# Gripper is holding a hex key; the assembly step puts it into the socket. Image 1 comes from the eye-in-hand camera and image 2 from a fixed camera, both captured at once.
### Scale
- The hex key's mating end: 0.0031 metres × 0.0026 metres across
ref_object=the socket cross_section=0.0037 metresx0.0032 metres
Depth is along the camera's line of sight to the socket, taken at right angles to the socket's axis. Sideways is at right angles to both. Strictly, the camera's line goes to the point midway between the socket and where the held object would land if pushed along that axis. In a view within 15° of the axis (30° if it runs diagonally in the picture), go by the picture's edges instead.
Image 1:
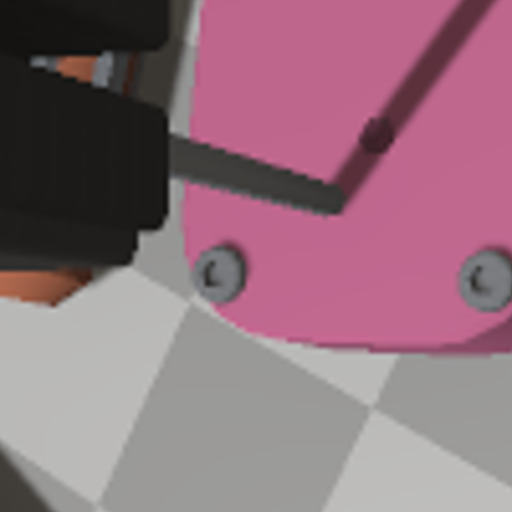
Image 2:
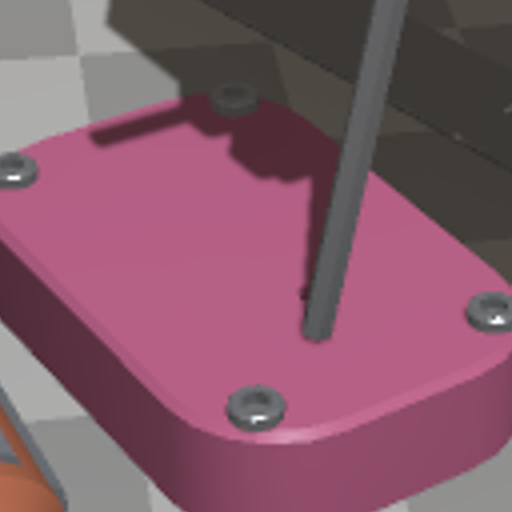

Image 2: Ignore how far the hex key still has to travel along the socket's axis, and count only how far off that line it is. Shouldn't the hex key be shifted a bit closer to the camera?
No
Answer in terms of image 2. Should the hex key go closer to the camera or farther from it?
Farther
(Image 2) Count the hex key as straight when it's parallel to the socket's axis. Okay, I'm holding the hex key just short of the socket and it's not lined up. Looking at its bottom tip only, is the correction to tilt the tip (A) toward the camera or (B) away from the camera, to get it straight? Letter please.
B
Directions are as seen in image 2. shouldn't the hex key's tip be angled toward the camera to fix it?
no
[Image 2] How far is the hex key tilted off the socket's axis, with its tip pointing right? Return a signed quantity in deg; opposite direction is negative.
-10
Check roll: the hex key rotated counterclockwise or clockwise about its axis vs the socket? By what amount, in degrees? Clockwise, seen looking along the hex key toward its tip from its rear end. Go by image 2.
Can't tell exactly from this view: probably between 24 degrees clockwise and 10 degrees counterclockwise. I'd look again from closer, or from another side.
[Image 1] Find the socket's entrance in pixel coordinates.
[377, 136]
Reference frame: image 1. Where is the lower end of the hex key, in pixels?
[332, 201]
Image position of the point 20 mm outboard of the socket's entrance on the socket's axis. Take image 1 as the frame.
[263, 86]
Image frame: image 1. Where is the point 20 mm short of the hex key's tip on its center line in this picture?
[251, 178]
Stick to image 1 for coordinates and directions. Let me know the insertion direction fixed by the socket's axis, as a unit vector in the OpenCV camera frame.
[0.39, 0.08, 0.92]
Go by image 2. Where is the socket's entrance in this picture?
[316, 292]
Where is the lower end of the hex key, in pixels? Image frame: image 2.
[316, 333]
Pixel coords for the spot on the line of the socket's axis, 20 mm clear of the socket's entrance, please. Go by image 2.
[316, 110]
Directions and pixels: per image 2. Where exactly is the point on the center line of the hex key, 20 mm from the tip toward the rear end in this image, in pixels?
[357, 147]
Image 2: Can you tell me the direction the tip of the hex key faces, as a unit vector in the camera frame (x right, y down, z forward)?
[-0.22, 0.83, 0.51]
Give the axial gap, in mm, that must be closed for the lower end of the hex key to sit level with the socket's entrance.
0.4 mm
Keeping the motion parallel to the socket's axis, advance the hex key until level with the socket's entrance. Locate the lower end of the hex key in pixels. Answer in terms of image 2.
[316, 336]
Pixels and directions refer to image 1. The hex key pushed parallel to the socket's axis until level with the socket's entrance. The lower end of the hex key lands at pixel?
[334, 201]
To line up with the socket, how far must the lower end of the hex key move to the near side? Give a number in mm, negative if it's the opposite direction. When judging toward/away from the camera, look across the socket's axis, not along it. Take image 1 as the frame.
1.6
